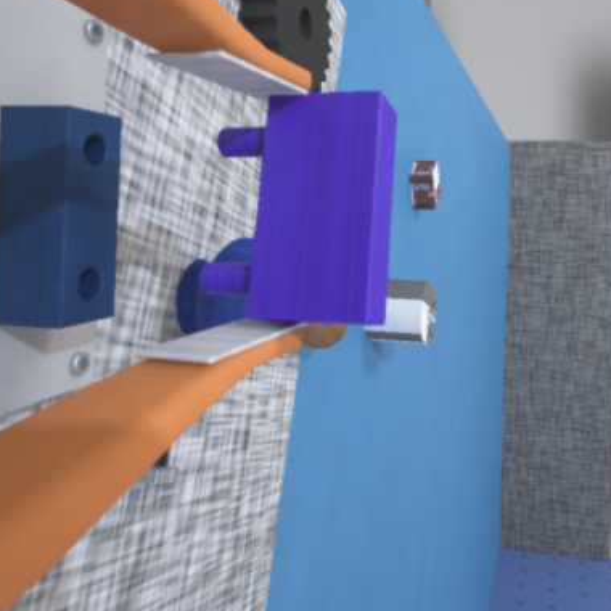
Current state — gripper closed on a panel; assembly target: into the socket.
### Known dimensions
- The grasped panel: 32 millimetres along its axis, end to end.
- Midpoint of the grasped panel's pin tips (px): [214, 208]
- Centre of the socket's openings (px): [94, 216]
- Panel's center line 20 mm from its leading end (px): [317, 209]
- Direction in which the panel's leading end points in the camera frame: [-0.98, 0.00, 0.19]
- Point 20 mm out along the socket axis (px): [189, 220]
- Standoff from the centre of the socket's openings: 25 mm
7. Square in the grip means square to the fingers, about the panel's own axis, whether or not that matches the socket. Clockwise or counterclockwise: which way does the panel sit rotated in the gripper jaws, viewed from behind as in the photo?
Clockwise
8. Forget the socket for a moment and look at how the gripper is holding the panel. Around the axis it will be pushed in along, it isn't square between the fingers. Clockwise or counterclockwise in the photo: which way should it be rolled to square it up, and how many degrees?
counterclockwise, 12 degrees
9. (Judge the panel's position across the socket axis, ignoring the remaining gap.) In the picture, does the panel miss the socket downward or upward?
It misses upward in the picture.
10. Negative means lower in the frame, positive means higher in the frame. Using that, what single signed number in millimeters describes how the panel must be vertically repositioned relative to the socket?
-2 mm
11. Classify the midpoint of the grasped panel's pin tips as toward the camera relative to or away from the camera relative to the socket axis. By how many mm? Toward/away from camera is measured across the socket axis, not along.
1 mm away
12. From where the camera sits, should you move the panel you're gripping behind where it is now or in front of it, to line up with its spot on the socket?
In front
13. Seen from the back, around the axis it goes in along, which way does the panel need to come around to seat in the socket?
Counterclockwise
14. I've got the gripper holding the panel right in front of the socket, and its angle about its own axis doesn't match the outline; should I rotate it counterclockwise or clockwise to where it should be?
Rotate it 12° counterclockwise.
